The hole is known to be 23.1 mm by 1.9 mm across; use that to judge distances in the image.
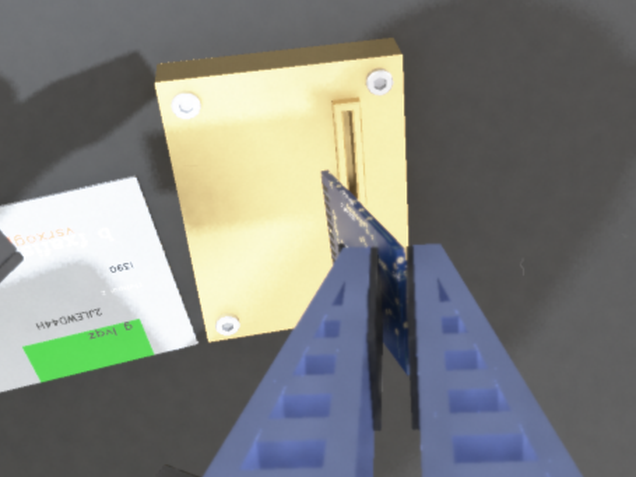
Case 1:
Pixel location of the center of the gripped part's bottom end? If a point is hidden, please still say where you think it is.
[330, 223]
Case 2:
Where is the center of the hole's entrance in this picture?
[351, 157]
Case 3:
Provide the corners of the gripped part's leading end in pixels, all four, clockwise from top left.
[319, 170], [327, 169], [340, 272], [333, 274]
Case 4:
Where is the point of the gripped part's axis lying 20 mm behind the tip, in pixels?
[364, 264]
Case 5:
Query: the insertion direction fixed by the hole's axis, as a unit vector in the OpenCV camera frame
[-0.20, -0.51, 0.84]
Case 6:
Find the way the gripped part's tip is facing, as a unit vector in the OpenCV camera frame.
[-0.37, -0.31, 0.88]
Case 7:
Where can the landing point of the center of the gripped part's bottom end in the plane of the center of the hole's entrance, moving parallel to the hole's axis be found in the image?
[315, 160]
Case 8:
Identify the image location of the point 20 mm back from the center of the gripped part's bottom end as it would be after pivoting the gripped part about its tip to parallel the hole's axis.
[345, 286]
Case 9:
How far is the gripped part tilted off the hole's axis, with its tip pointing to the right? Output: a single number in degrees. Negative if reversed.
-13
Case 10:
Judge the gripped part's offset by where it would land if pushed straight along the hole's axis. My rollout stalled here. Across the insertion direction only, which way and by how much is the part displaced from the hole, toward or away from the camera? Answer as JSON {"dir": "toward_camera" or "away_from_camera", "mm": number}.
{"dir": "toward_camera", "mm": 1.8}
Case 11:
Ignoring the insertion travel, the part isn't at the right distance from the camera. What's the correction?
Move it farther from the camera.
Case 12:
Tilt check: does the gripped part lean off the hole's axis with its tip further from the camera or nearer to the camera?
Further
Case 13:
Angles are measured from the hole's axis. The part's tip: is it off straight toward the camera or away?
Away, by 9°.
